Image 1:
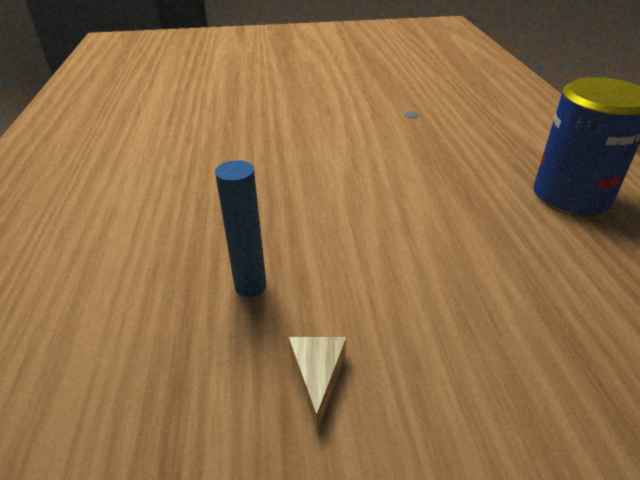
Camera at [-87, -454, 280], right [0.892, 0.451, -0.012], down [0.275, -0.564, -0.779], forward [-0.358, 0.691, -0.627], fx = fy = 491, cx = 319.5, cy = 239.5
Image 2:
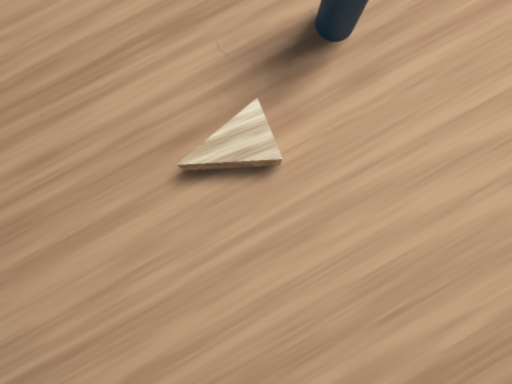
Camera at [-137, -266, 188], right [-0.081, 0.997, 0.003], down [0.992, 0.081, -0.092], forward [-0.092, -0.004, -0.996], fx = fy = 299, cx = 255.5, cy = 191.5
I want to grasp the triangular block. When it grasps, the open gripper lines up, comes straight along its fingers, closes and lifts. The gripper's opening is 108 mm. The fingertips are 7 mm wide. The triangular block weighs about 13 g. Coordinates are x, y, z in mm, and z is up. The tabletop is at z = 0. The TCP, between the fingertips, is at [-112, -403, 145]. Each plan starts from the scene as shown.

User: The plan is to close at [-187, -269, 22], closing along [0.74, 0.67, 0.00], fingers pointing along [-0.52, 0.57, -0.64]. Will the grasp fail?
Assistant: Yes.

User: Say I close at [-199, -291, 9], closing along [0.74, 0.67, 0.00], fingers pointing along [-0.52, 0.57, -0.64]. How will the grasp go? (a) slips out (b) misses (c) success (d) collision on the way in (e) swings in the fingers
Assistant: c

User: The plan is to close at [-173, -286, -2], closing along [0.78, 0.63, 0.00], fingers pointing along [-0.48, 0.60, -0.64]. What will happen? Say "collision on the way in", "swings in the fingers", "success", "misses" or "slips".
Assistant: collision on the way in

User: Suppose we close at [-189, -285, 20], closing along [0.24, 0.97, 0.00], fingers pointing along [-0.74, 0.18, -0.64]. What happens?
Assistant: It slips out of the fingers as they lift.

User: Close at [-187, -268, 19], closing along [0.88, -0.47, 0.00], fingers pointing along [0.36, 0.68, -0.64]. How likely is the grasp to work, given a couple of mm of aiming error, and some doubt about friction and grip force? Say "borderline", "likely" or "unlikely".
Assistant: unlikely

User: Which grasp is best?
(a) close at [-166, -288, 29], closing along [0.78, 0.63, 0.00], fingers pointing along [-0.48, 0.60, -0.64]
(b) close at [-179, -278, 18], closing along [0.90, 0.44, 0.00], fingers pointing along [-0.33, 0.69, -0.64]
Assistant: (b)

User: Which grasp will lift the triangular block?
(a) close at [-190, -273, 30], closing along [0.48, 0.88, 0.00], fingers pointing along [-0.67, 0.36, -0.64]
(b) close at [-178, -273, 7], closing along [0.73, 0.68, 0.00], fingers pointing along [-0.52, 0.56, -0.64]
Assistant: (b)

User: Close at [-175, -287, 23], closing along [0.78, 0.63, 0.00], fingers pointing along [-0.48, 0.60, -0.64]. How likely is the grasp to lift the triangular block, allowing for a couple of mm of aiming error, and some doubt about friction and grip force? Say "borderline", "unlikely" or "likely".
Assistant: borderline
